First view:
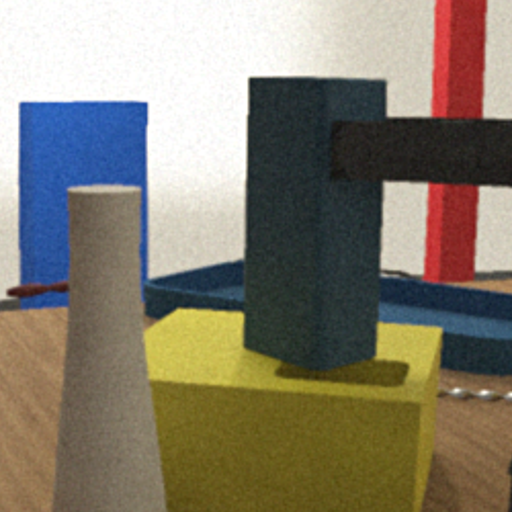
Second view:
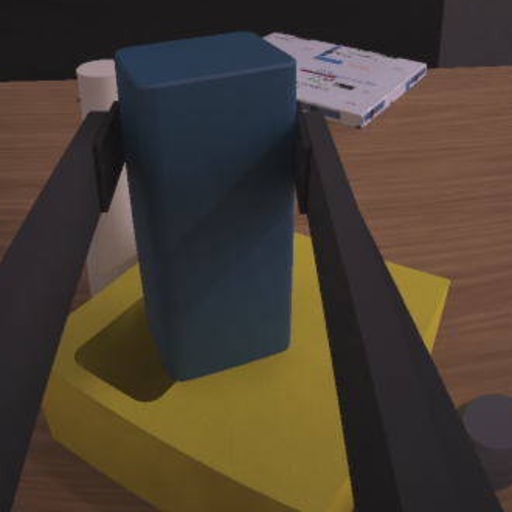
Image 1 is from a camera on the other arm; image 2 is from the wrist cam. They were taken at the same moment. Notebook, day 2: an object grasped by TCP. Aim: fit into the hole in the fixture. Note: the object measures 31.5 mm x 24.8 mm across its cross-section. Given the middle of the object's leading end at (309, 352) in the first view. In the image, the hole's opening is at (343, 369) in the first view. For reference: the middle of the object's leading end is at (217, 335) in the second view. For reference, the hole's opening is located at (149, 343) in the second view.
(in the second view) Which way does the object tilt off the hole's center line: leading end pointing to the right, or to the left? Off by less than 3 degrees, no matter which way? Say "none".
none
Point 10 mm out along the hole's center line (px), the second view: (146, 315)

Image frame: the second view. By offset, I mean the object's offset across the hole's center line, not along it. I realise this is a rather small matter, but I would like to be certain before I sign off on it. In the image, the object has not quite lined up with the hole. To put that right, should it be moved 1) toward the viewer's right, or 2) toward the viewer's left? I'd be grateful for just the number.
2

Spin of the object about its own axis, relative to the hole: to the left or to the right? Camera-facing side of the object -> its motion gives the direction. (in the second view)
Left

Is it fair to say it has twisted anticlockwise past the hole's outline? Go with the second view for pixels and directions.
No
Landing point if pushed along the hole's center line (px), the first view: (309, 354)

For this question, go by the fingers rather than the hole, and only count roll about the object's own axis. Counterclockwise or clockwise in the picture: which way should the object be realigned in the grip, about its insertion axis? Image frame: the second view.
clockwise

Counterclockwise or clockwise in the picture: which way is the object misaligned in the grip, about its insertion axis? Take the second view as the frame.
counterclockwise
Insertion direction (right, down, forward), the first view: [-0.02, 0.97, 0.26]
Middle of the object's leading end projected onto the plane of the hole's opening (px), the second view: (217, 337)
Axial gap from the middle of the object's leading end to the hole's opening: 0.5 mm

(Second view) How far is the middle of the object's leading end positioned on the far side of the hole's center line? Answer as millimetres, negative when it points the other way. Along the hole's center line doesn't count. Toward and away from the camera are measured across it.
0.5

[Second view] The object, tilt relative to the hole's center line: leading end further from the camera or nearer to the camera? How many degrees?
1 degree nearer

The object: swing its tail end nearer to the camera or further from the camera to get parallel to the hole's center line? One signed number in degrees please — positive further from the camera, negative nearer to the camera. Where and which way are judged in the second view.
-1
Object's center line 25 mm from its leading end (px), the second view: (212, 259)
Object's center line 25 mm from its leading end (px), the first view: (311, 262)
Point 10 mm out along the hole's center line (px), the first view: (345, 331)
